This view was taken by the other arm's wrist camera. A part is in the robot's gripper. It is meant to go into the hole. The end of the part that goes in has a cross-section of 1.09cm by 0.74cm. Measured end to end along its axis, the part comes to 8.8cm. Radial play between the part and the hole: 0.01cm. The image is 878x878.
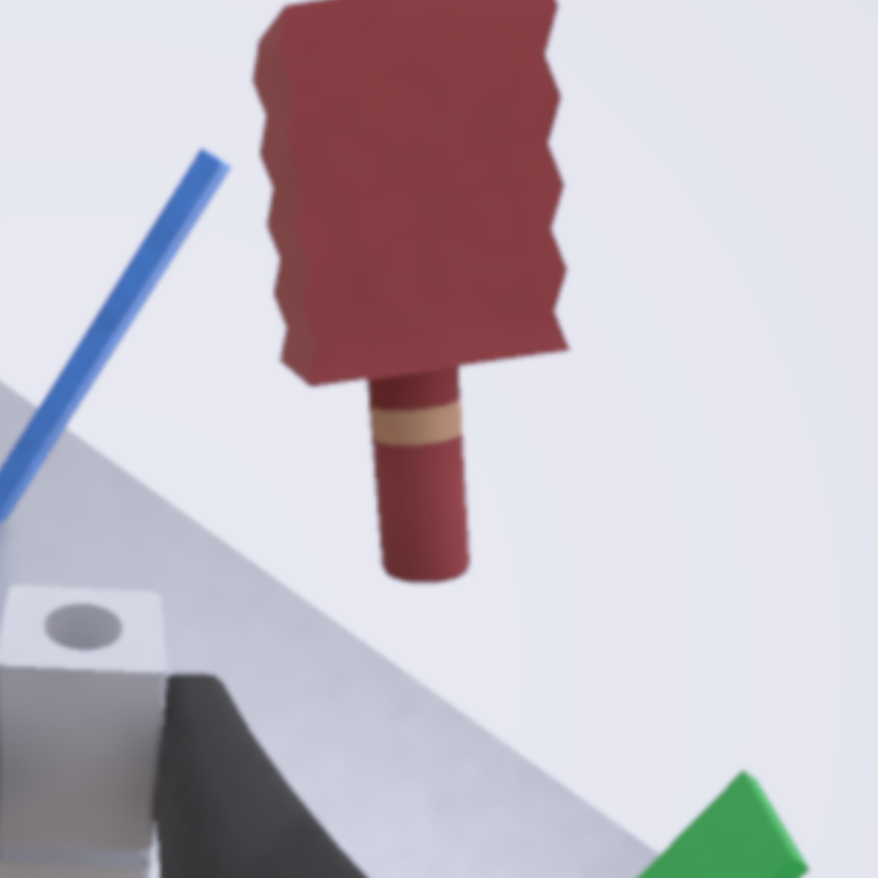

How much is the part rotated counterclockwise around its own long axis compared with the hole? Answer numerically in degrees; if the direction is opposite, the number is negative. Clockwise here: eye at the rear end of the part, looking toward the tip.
0

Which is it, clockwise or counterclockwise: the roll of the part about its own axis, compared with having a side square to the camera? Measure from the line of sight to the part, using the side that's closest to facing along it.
counterclockwise

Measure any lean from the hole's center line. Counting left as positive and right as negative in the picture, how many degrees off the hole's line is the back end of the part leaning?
12°

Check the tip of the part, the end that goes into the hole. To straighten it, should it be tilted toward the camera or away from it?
Away from it

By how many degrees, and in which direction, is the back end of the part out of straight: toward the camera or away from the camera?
6°, away from the camera

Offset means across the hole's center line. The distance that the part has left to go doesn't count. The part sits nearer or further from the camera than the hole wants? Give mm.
Nearer, 5.3 mm.
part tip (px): (425, 568)
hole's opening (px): (83, 626)
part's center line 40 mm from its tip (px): (391, 73)
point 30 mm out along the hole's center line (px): (98, 311)

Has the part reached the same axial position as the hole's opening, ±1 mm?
no
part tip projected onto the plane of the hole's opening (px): (406, 682)
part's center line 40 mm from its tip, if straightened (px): (507, 65)
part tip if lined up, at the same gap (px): (88, 517)
